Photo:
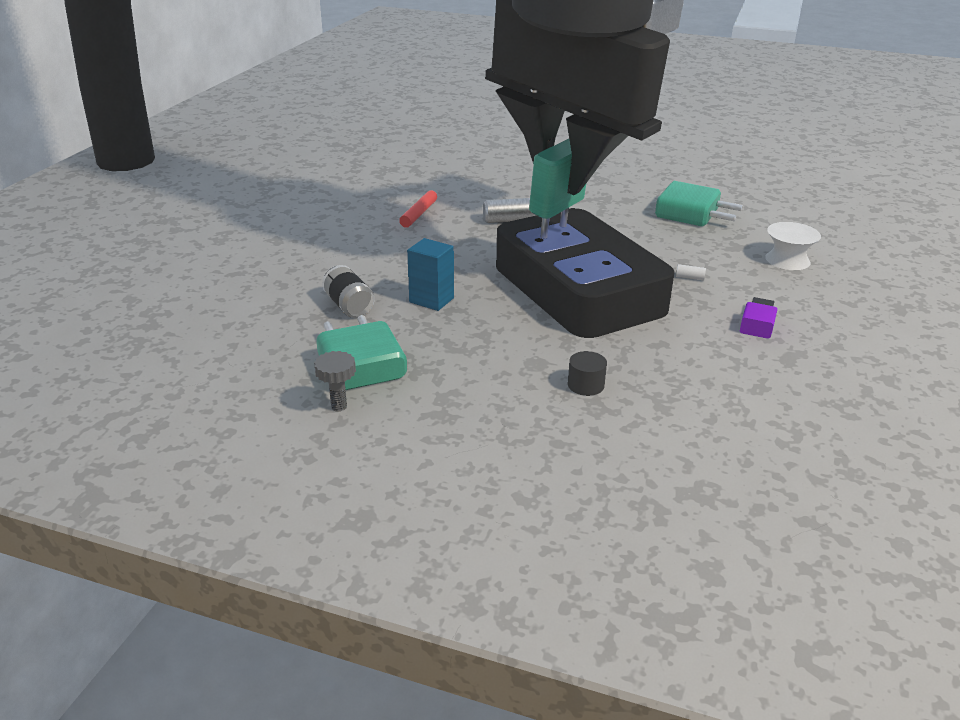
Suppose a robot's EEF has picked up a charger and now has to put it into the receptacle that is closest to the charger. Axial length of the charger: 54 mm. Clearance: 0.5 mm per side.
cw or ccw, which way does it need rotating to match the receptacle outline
cw

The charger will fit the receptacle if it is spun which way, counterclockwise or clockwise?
clockwise

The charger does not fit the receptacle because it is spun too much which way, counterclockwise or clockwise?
counterclockwise

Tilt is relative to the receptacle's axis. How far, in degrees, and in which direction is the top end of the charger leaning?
3° to the right

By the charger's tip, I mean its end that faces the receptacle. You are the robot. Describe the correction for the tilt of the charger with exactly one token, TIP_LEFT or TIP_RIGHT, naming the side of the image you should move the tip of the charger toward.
TIP_RIGHT

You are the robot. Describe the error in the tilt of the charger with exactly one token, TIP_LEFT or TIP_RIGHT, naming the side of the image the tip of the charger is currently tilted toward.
TIP_LEFT

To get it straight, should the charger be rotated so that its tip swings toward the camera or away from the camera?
Toward the camera

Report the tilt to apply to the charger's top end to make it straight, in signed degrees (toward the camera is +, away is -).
-5°

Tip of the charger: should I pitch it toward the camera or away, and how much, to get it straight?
Toward, 5°
